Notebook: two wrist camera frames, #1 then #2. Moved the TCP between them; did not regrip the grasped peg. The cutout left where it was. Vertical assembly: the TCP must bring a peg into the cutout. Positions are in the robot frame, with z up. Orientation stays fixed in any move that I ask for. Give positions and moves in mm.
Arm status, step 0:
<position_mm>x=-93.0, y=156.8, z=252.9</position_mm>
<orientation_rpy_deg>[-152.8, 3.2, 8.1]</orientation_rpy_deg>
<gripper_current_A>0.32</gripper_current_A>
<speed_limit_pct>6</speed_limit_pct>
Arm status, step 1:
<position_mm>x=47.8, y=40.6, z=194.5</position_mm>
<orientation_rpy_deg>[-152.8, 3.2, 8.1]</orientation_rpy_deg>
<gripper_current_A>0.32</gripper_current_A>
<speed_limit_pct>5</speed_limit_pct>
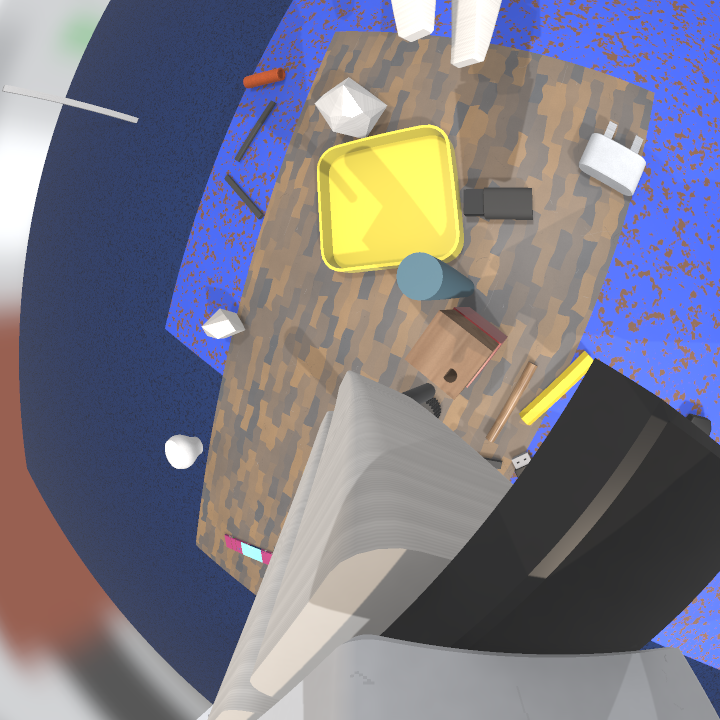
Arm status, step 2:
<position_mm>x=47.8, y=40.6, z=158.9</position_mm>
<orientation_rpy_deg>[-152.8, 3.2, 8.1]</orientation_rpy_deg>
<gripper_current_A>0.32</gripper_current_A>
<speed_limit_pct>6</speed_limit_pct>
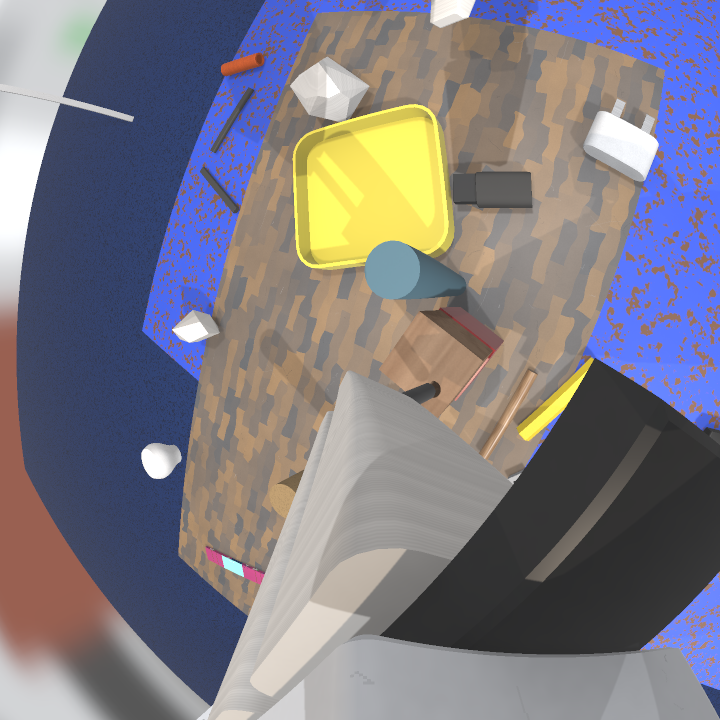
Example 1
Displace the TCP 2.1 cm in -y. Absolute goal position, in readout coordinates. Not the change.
x=47.8, y=19.6, z=158.9
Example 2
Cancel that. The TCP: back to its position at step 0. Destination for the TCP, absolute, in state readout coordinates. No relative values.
x=-93.0, y=156.8, z=252.9
